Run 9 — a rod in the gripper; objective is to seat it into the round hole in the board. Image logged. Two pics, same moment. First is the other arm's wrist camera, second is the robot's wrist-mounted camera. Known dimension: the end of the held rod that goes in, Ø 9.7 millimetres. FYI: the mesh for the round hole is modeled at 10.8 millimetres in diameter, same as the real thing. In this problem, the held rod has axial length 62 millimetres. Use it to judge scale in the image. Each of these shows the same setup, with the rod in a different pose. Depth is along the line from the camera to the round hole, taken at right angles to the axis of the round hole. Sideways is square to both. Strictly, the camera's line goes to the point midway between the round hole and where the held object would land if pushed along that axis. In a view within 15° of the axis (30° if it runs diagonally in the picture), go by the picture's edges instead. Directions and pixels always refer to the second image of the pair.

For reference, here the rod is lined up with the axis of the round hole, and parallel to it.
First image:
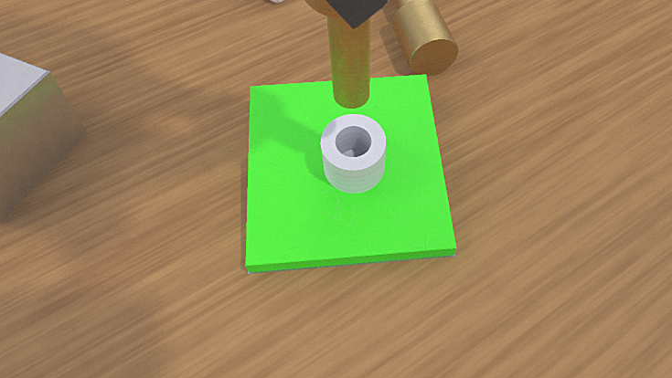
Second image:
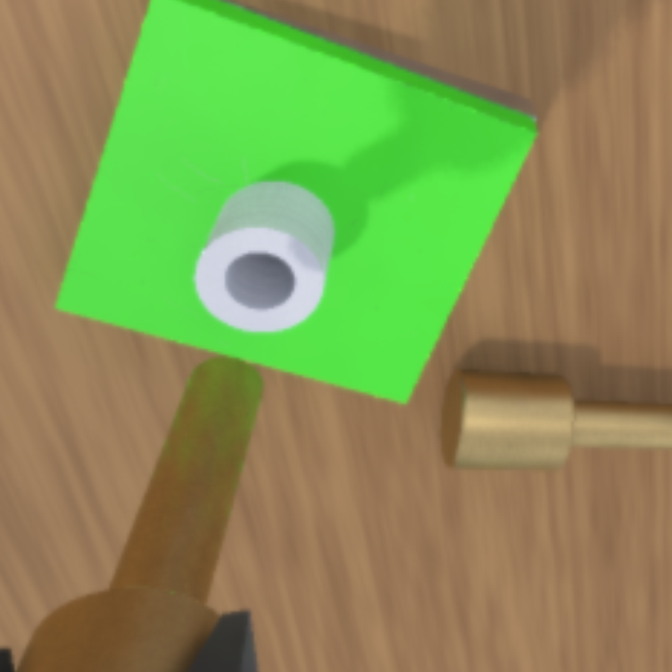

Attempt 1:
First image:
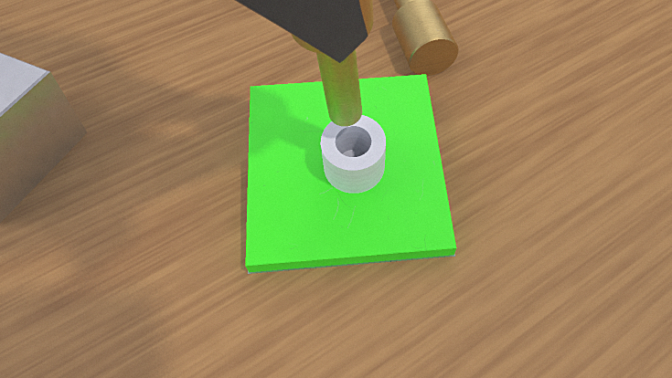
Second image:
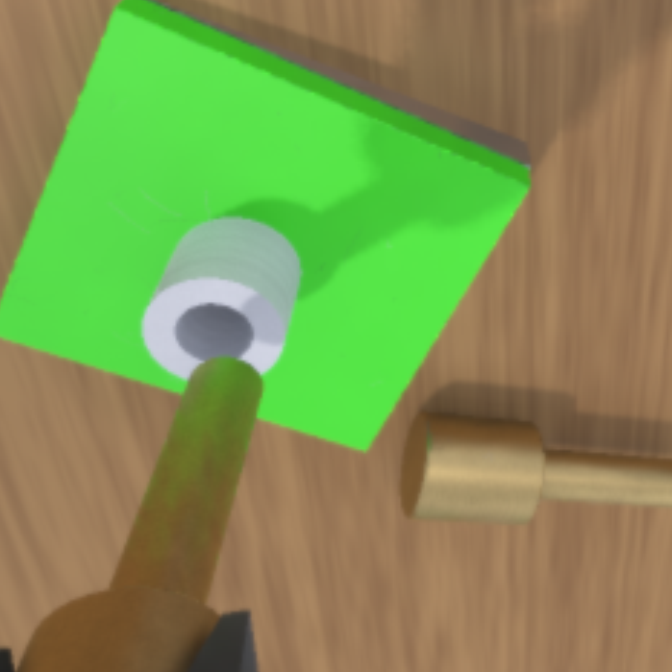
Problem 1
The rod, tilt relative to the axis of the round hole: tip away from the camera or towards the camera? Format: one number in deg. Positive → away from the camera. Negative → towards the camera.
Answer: +3
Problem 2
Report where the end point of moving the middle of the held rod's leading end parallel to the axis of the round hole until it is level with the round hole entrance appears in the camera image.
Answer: [243, 332]

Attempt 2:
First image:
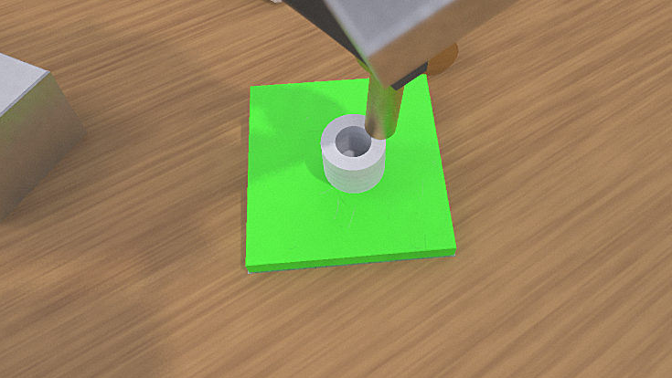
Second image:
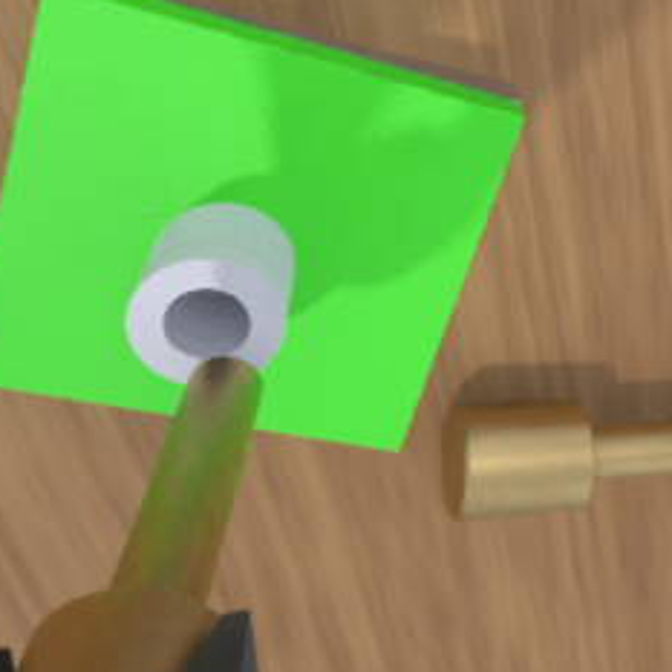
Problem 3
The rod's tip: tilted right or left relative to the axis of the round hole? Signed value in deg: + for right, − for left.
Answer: +3
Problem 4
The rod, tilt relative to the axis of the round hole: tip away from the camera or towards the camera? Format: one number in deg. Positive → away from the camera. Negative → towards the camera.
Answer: -3
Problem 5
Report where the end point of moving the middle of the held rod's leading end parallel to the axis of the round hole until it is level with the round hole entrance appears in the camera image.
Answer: [226, 383]
